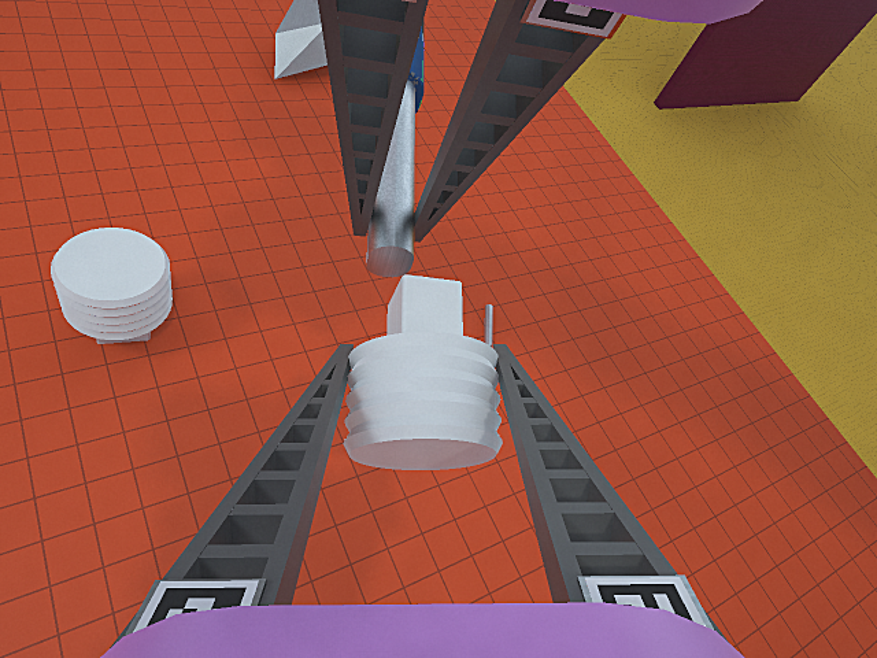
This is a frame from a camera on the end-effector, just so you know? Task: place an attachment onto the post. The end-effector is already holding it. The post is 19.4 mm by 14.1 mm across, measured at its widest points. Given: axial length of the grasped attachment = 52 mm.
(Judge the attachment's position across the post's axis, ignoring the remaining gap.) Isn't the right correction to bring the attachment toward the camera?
Yes
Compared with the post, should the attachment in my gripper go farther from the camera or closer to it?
It should go closer to the camera.
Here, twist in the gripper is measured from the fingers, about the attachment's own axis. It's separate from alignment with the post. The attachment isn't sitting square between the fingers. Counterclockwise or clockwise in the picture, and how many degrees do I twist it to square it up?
Counterclockwise, 15°
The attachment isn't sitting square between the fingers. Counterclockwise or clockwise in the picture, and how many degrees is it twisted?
Clockwise, 15°
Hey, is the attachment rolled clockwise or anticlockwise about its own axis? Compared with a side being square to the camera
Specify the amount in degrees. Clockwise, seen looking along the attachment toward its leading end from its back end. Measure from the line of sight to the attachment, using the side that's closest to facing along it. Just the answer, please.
Clockwise, 15°
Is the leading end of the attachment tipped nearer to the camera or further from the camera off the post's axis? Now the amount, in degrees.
0°
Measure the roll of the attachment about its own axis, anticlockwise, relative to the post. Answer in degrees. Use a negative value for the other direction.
-4
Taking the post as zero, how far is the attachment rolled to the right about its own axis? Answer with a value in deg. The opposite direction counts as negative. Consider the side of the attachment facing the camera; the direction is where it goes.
4
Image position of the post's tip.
(390, 262)
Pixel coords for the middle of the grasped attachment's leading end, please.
(423, 294)
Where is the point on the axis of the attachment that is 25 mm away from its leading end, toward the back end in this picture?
(423, 367)
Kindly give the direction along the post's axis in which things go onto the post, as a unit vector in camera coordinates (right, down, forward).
[-0.01, -0.92, 0.40]
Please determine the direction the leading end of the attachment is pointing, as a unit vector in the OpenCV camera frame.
[-0.01, -0.92, 0.40]
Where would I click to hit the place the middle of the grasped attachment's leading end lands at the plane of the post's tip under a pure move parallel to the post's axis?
(423, 278)
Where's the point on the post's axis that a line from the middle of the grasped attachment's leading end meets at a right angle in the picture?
(389, 278)
